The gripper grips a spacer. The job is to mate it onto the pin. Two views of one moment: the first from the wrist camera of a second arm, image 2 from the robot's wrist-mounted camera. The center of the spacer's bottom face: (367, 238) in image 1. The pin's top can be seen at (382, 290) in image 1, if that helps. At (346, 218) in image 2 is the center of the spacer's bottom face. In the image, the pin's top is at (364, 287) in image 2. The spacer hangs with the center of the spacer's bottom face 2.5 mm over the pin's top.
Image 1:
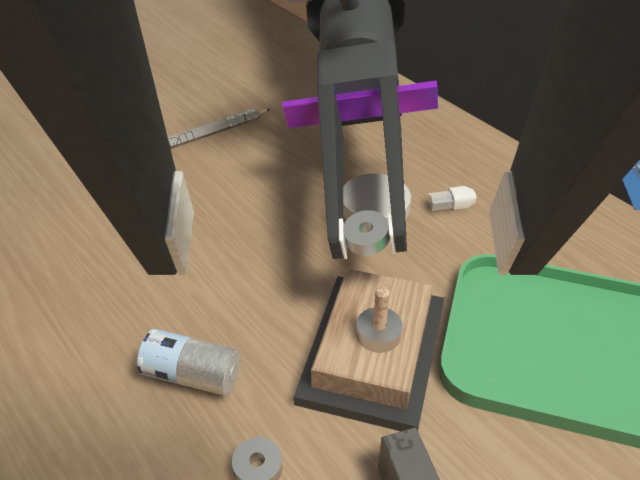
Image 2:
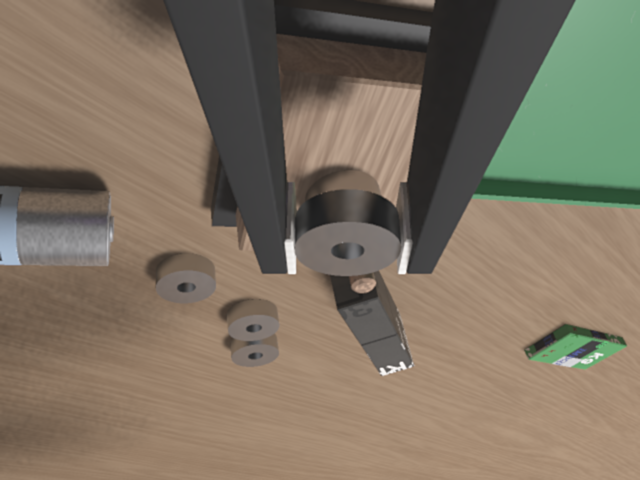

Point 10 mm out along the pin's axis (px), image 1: (383, 277)
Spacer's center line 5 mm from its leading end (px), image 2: (347, 236)
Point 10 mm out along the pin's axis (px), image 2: (371, 317)
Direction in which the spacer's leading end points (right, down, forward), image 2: [0.00, -0.86, 0.51]
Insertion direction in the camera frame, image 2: [-0.16, -0.79, 0.59]
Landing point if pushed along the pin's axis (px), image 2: (345, 210)
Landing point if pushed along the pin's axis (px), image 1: (367, 241)
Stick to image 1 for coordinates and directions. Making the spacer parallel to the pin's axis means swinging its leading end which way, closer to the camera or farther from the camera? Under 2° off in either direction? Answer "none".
Closer
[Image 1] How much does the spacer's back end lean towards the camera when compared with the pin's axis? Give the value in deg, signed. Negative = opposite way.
7
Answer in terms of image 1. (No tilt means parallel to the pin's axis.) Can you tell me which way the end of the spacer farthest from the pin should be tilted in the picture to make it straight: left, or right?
Right
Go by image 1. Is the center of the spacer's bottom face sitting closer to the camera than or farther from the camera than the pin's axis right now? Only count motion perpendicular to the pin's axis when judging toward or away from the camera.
Farther
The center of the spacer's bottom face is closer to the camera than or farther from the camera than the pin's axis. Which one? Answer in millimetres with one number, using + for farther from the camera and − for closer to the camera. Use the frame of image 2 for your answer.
-36.7
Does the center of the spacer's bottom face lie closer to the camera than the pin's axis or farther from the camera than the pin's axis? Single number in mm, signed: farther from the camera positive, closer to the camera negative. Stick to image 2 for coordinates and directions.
-36.7
